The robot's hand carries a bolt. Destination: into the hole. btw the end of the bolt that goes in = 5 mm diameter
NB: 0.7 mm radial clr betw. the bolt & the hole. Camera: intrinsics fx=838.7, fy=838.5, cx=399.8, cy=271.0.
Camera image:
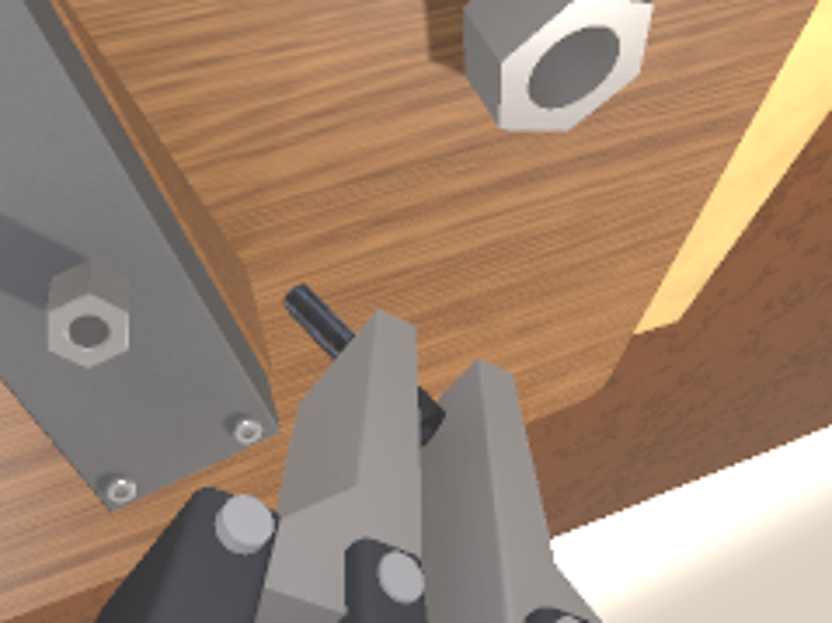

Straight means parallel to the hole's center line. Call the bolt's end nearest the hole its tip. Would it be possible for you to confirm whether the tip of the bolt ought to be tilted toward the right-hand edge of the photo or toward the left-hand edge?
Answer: It ought to be tilted toward the right-hand edge.
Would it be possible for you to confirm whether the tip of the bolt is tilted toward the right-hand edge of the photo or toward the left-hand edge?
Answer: It is tilted toward the left-hand edge.
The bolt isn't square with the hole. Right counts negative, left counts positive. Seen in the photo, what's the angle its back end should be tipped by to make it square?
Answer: 24°
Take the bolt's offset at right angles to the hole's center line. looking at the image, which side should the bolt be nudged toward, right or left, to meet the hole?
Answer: left
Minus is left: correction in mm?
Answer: -32.3 mm
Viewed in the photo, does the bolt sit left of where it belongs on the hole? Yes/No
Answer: No
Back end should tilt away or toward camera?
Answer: toward
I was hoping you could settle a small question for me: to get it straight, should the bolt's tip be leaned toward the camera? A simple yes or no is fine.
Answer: No
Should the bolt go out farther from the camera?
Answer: Yes
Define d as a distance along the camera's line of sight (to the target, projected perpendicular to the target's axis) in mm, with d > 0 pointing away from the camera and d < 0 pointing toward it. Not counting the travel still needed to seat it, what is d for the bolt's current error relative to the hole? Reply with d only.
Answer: -14.5
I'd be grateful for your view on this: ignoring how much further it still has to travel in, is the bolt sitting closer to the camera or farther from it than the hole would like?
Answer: closer
